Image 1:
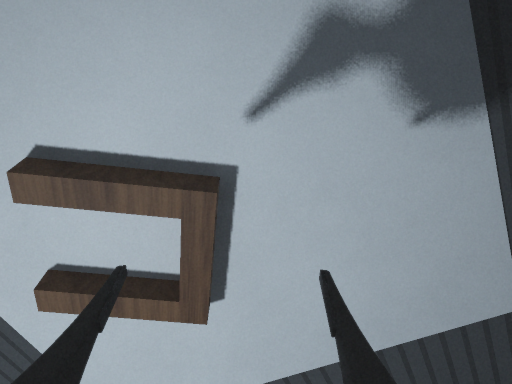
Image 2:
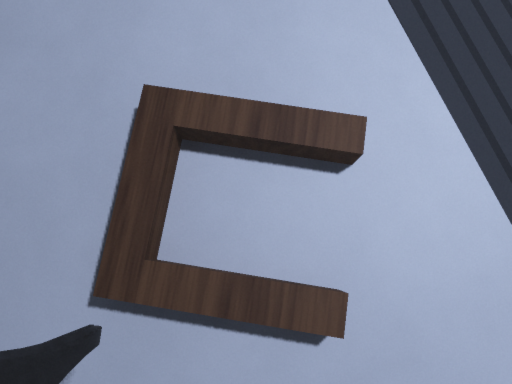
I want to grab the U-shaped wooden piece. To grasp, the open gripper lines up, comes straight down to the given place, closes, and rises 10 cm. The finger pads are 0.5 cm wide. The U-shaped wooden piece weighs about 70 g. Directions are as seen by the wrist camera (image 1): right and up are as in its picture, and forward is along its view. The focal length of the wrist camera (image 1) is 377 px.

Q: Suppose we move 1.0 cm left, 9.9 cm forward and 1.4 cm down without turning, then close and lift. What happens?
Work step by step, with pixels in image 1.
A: Open fingertips: [163, 260] and [280, 263]
Their height above the table: 0.6 cm
Way in: clear.
The fingers overlap it by 1.4 cm from their tips.
Width at the pads: 1.9 cm
Once gripped, the pads press on it head-on.
Weight: about 70 g
Center of mass: [140, 249], 3.8 cm horizontally from the middle of where it's gripped
The pads can hold that.
Answer: It's held firmly, and lifts cleanly.

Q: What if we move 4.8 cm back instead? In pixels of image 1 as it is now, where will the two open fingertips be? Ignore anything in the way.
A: [67, 305] and [348, 311]

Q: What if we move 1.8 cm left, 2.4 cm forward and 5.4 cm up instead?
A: [106, 144] and [272, 148]

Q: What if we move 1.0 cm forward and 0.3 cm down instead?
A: [135, 270] and [315, 274]

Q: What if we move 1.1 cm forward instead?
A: [135, 264] and [315, 268]

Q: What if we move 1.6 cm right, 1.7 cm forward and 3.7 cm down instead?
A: [176, 343] and [349, 347]

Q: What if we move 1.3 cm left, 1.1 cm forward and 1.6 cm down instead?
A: [105, 300] and [284, 304]
